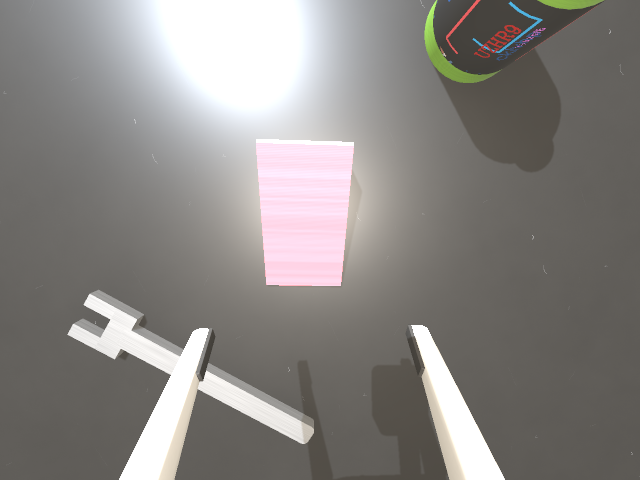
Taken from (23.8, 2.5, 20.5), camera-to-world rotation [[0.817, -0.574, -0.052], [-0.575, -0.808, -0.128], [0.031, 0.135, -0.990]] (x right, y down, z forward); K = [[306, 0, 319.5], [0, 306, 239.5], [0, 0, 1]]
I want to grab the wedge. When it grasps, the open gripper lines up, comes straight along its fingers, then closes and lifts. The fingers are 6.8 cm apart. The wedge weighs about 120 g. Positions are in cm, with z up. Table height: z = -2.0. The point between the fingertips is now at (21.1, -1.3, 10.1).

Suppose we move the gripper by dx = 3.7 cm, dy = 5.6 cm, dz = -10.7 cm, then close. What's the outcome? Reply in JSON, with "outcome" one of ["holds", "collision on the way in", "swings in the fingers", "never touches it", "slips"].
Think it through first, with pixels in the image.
Open fingertips: (257, 166) and (358, 166)
Their height above the table: 1.4 cm
Way in: clear.
The fingers overlap it by 2.5 cm from their tips.
Width at the pads: 5.5 cm
Once gripped, the pads press on it head-on.
Weight: about 120 g
Center of mass: (305, 201)
The pads can hold that.
Answer: {"outcome": "holds"}

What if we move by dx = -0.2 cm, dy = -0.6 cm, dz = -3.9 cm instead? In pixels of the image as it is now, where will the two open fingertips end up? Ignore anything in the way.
(243, 309) and (384, 307)

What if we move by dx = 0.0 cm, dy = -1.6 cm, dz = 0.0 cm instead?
(242, 367) and (430, 363)

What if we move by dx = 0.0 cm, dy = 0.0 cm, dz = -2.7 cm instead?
(233, 305) and (387, 303)

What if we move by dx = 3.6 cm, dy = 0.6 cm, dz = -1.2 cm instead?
(290, 253) and (465, 251)
